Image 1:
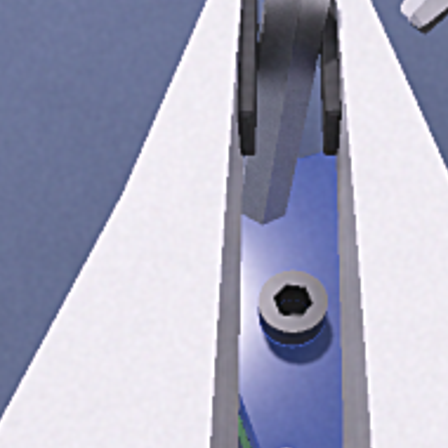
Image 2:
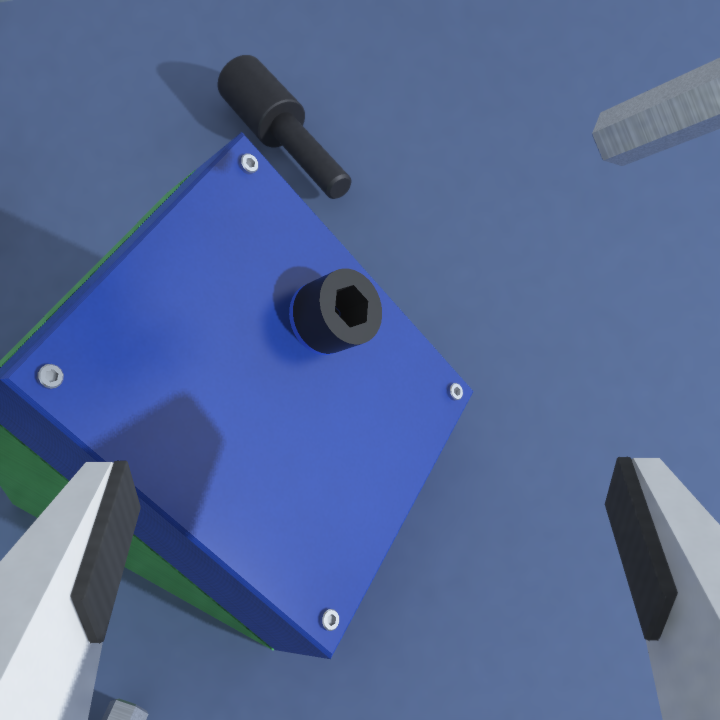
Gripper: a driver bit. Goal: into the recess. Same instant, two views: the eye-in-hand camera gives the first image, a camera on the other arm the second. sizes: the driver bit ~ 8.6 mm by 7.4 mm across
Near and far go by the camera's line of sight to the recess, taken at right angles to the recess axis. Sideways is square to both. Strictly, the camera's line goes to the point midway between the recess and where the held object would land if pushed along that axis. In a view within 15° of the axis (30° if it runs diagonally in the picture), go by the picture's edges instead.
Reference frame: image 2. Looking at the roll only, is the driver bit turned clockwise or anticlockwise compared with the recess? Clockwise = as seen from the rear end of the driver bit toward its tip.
clockwise
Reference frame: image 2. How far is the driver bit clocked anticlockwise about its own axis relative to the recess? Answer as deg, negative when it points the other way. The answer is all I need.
-20
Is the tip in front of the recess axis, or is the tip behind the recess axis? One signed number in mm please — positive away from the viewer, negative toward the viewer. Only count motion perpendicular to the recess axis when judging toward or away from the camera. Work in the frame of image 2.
6.0
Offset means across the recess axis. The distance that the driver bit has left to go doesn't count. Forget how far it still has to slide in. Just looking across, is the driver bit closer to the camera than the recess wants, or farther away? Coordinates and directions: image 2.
farther away
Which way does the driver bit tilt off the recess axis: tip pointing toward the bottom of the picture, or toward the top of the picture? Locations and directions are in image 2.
up
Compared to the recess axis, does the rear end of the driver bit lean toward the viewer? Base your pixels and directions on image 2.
yes
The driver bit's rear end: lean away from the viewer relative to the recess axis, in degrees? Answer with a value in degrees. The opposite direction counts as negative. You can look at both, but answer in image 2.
-5
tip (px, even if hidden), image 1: (262, 204)
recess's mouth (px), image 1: (293, 300)
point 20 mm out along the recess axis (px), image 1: (295, 266)
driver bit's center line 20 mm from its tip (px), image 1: (273, 136)
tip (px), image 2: (608, 140)
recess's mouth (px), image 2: (351, 306)
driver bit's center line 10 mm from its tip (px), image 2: (666, 116)
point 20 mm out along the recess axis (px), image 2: (415, 280)
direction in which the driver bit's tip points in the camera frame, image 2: [-0.56, 0.12, 0.82]
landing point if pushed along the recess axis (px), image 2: (355, 260)
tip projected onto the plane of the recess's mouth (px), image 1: (264, 331)
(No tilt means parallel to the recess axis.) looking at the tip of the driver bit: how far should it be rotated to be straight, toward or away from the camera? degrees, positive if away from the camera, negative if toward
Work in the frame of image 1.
+2°
